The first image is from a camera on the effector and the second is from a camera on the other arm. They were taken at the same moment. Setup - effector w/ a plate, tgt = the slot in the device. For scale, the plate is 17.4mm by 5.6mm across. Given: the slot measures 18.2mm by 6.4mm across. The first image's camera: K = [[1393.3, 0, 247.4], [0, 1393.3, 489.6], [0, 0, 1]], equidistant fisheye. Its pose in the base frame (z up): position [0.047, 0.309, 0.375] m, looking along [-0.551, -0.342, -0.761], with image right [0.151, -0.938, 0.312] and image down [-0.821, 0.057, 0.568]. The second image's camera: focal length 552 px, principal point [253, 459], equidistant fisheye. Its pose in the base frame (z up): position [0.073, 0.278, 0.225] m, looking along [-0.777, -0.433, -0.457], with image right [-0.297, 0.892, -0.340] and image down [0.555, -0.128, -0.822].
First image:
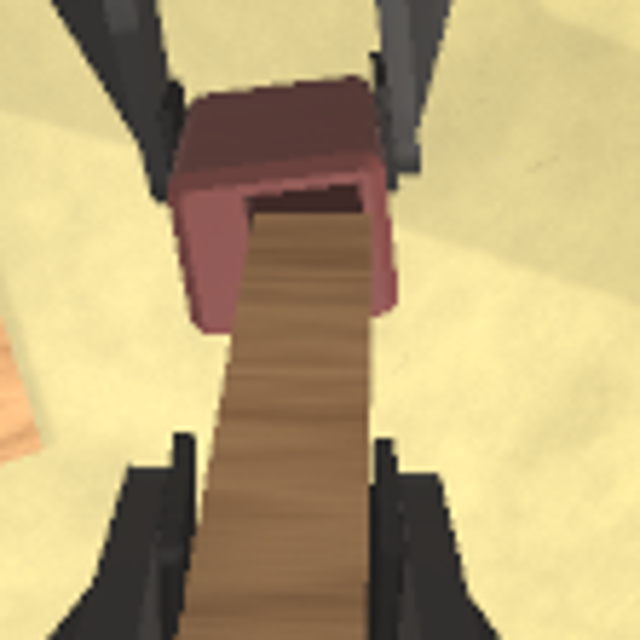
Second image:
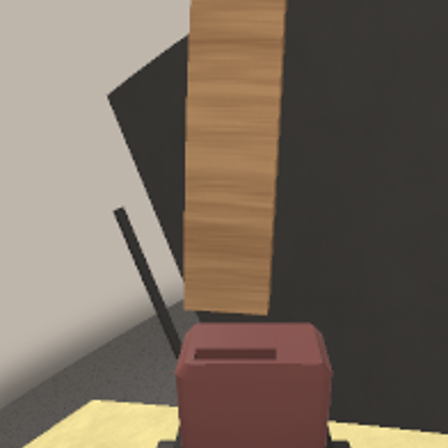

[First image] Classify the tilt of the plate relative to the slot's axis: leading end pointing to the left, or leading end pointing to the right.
right
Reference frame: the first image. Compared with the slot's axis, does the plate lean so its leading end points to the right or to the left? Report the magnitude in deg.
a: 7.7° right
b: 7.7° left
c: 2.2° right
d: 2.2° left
c
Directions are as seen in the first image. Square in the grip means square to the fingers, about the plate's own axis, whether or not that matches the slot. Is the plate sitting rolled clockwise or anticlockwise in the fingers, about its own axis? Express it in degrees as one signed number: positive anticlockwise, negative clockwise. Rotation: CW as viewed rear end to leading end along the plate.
+2.5
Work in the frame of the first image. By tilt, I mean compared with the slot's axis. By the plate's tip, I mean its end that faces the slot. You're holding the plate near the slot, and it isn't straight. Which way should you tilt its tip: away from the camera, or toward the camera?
away
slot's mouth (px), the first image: [304, 208]
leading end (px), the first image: [313, 229]
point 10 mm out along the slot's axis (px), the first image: [303, 232]
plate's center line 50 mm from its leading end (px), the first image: [296, 410]
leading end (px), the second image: [227, 308]
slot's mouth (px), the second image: [235, 354]
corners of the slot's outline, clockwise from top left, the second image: [196, 348], [275, 348], [277, 360], [193, 360]
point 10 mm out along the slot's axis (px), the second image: [234, 312]
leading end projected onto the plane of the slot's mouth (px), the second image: [228, 355]
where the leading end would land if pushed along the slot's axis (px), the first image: [313, 201]
